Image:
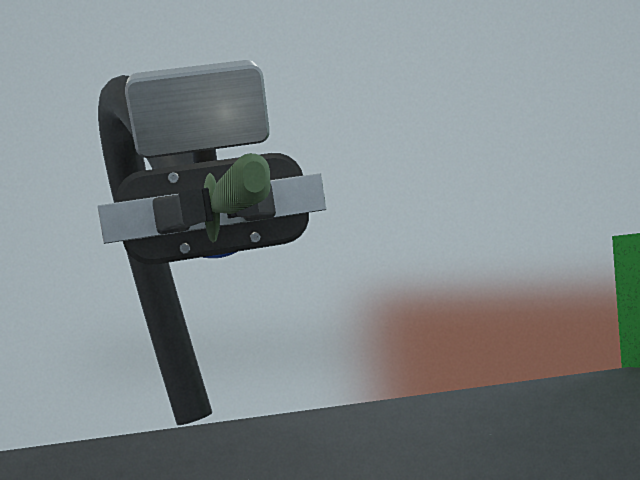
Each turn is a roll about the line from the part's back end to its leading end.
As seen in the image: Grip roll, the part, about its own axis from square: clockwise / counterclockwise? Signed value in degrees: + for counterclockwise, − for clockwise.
-5.7
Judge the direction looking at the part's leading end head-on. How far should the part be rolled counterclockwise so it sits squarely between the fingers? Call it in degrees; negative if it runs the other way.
5.7
